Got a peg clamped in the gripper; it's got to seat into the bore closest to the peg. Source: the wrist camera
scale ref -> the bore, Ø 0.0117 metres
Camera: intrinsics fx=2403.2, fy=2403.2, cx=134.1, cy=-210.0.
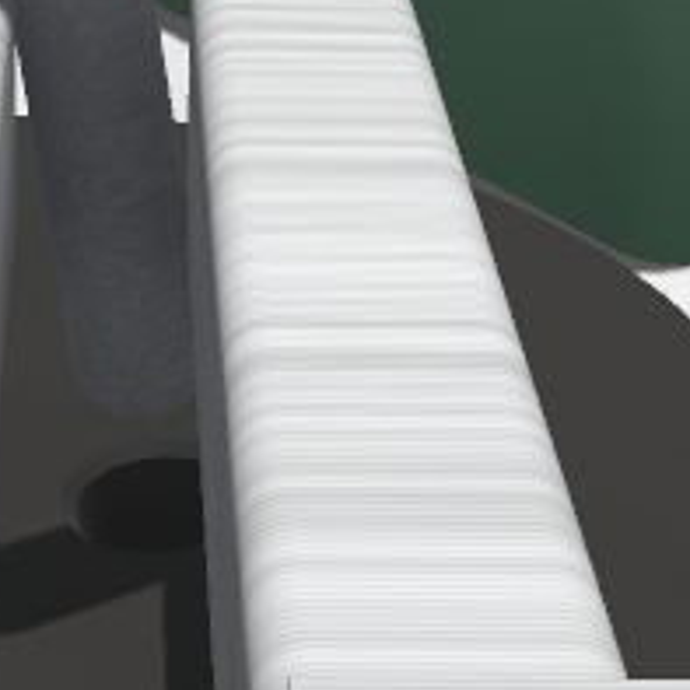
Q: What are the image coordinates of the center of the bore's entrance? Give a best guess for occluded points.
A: (160, 493)
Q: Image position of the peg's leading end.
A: (150, 405)
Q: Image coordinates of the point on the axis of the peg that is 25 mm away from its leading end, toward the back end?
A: (90, 49)
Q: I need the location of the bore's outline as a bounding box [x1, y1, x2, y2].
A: [74, 445, 246, 544]
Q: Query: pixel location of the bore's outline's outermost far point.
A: (156, 446)
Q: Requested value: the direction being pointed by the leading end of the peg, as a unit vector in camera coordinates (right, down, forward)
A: [0.15, 0.95, 0.29]
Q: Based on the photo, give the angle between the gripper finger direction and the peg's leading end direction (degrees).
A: 90°
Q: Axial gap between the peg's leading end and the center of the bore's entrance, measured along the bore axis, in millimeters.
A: 10 mm
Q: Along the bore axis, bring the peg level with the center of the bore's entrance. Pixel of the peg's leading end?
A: (159, 534)
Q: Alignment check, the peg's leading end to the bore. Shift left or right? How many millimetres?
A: 0 mm
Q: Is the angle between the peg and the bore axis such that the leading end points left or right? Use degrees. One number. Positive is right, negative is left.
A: 5
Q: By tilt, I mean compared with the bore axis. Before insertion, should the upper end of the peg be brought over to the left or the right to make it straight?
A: right
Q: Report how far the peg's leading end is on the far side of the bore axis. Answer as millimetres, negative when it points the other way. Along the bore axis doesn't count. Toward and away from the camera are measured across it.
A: -5
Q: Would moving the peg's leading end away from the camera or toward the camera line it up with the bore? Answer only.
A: Away
